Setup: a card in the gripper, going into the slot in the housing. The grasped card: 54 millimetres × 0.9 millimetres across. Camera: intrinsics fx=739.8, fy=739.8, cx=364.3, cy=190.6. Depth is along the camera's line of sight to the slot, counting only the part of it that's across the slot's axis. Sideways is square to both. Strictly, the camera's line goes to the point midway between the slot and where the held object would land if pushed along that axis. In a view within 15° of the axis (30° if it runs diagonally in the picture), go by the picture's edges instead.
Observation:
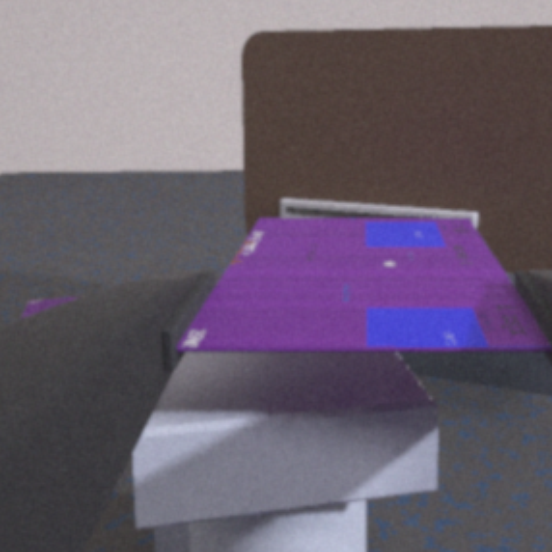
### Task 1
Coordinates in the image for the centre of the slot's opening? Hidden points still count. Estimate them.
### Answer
(372, 217)

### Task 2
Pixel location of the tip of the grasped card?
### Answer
(364, 219)

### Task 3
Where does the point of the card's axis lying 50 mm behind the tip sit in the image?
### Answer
(364, 276)

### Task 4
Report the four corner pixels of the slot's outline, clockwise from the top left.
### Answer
(285, 206), (468, 220), (468, 229), (285, 214)

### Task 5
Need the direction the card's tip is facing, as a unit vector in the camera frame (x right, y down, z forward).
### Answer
[0.00, -0.18, 0.98]

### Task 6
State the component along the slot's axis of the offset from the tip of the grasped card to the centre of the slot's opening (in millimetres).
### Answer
19.1 mm

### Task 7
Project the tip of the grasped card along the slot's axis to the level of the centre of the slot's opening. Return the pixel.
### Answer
(389, 207)

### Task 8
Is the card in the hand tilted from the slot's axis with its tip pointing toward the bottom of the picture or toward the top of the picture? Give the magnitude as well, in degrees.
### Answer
Up, 11 degrees

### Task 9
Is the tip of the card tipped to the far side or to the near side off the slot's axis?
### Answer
Far side

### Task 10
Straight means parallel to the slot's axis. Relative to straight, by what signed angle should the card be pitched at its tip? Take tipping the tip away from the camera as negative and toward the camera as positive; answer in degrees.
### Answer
+19°

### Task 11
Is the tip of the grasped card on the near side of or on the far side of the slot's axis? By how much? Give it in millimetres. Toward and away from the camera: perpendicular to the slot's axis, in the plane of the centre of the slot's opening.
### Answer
Near side, 6.1 mm

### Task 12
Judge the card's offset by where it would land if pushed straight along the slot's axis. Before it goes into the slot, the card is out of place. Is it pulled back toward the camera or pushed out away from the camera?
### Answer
Pulled back
